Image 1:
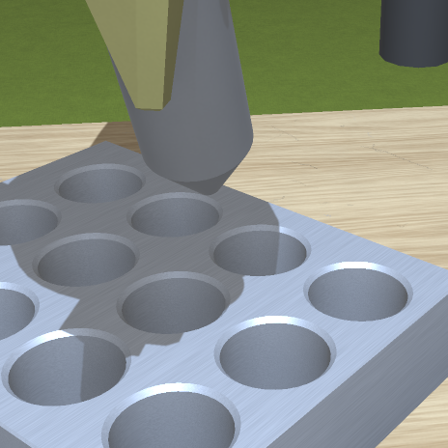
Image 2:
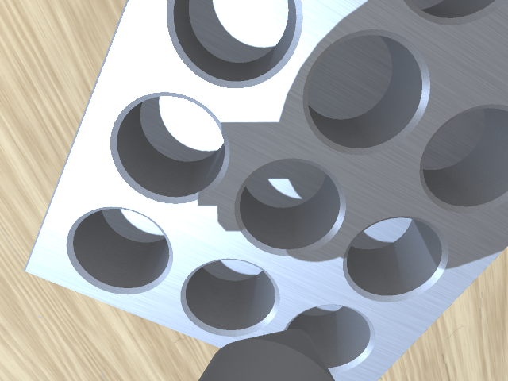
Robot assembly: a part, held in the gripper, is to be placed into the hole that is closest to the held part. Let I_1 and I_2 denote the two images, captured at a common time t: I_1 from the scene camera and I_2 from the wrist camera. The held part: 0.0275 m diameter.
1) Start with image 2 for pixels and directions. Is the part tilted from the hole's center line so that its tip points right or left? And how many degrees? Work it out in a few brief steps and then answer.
Tip at (298, 339)
10 mm back along its center line: (284, 373)
If it were straight, that would be at (303, 377)
The difference has a component of 17.7 px left
At about 5.04 px/mm, that's 17.7 / 5.04 = 3.5 mm
Its tail end leans asin(3.5 / 10) = 20° that way, so its tip points right
=> right, 20°
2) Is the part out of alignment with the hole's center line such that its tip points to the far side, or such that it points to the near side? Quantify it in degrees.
far side, 6°
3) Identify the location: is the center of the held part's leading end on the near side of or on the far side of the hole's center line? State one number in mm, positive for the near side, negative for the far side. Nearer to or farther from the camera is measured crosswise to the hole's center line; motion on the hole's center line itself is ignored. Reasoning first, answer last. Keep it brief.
Image 2: tip at (298, 339), hole at (290, 210)
Image 1: tip at (209, 187), hole at (173, 300)
Let g be the gap along the axis, d the offset away from image 2's camera, and s the offset to the right in image 2
s ≈ -2.3 mm
In image 2 it looks 28.2 mm out along the axis: 0.49 g + 0.87 d + 0.02 s = 28.2
In image 1 it looks 28.4 mm out along the axis: 0.84 g - 0.1 d + 0.54 s = 28.4
Solving: g = 36.7 mm, d = 11.8 mm
=> -11.8
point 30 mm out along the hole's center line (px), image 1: (166, 205)
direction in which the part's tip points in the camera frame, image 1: [0.07, 0.65, 0.76]
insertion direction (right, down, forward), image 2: [0.00, -0.45, 0.90]
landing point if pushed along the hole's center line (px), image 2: (286, 245)
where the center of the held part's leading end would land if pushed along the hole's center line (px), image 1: (214, 306)
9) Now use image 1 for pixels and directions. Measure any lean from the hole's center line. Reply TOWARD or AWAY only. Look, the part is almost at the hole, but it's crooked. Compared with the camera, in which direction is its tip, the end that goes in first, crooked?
AWAY
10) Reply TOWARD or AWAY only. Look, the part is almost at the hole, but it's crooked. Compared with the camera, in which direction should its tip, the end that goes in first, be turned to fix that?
TOWARD
